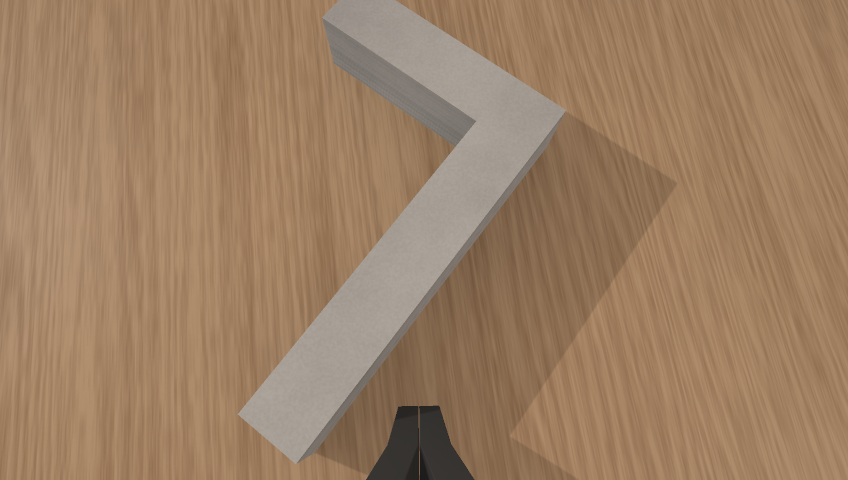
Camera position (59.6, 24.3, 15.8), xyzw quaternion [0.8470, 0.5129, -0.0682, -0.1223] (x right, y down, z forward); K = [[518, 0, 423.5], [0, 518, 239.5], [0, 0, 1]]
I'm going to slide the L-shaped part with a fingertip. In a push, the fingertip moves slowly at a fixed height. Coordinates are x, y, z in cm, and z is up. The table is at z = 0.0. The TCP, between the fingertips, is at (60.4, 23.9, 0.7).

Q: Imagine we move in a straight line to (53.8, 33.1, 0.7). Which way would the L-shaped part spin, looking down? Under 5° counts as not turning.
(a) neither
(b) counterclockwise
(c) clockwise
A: a
